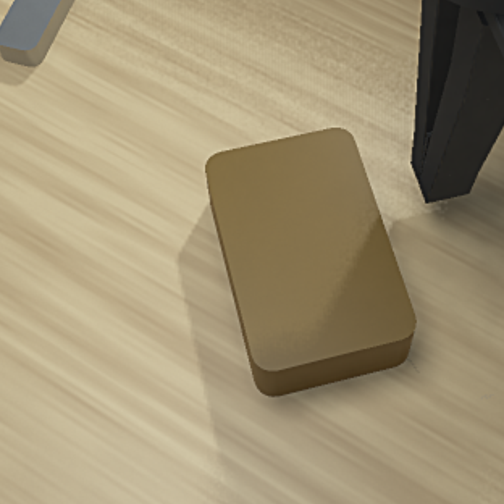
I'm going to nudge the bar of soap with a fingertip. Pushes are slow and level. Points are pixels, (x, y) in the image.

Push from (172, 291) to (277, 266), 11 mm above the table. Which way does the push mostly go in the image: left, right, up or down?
right

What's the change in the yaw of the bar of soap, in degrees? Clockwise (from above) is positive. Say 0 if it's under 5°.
0
